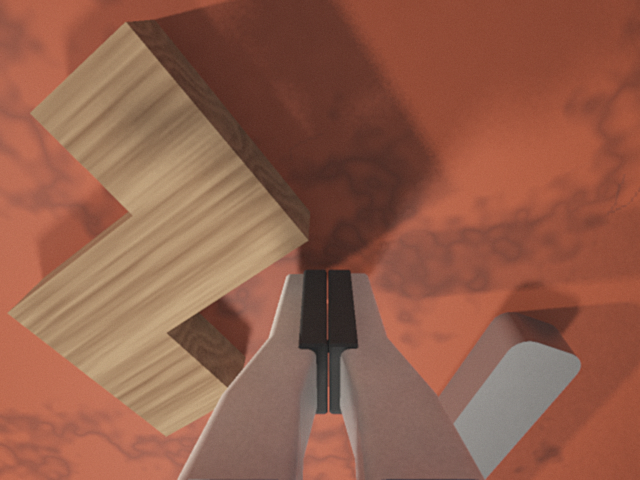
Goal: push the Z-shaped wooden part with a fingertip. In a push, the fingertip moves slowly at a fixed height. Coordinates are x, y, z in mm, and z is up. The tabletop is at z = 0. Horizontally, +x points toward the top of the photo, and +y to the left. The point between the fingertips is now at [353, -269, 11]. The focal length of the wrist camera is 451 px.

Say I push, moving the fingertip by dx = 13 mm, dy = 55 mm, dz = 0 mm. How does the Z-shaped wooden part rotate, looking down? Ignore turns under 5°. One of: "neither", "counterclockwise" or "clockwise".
counterclockwise
